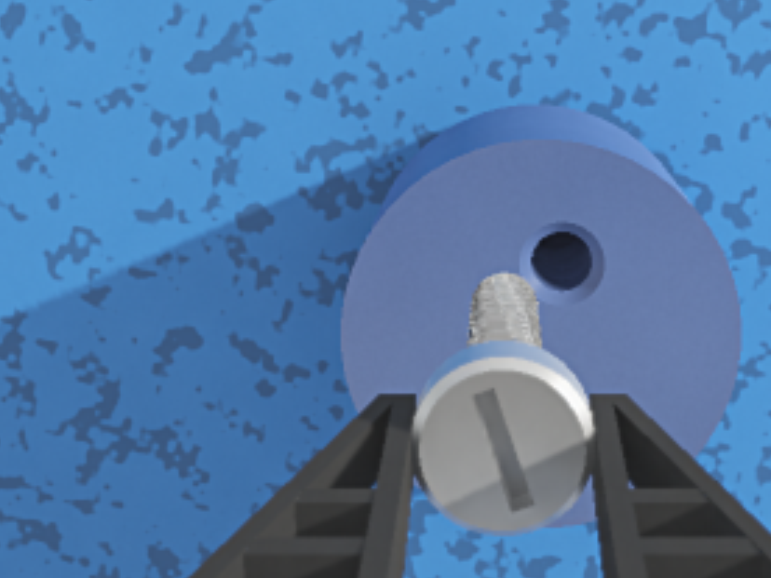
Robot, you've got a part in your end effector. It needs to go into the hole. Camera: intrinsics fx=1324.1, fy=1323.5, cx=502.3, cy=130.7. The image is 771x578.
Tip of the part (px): (504,304)
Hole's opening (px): (562,264)
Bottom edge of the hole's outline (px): (561,294)
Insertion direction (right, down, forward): [0.00, -0.13, 0.99]
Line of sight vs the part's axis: 14.0°
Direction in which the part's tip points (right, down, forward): [0.00, -0.11, 0.99]
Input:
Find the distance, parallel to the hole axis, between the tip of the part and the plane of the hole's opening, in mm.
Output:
Hard to tell from nearly end-on: roughly 37 to 58 mm. A side view would help.
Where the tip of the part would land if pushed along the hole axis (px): (504,232)
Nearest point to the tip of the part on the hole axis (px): (577,344)
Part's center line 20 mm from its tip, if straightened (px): (504,354)
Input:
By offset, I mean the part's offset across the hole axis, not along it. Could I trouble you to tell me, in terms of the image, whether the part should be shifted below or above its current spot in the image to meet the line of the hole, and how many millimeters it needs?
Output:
Below, 4.9 mm
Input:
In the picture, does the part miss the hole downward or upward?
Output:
It misses upward in the picture.
